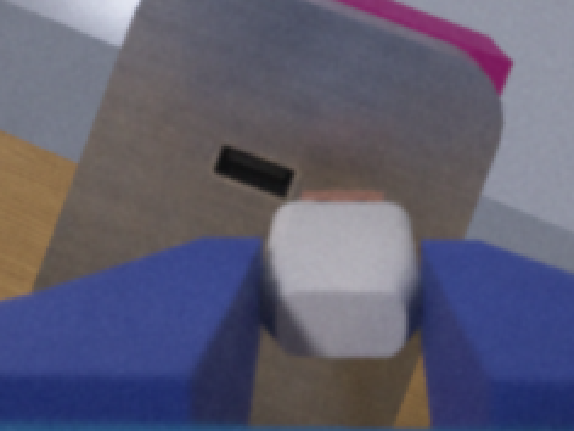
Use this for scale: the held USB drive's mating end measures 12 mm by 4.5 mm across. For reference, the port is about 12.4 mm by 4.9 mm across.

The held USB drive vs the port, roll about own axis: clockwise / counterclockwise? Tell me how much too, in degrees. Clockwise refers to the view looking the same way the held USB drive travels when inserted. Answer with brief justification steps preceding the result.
Across its tip, its midline runs from (301, 205) to (382, 206)
Matched to the port, that would run from (303, 191) to (380, 220)
So it's rolled about 20° counterclockwise
Final answer: 20 degrees counterclockwise
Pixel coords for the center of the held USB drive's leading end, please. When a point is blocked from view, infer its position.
(341, 206)
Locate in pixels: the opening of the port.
(254, 171)
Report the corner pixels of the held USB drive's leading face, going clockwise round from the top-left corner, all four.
(301, 190), (382, 191), (382, 221), (300, 221)
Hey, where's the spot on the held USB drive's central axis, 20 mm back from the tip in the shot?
(341, 257)
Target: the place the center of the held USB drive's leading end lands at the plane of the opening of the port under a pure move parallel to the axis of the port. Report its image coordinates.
(342, 184)
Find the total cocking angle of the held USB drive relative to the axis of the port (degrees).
0
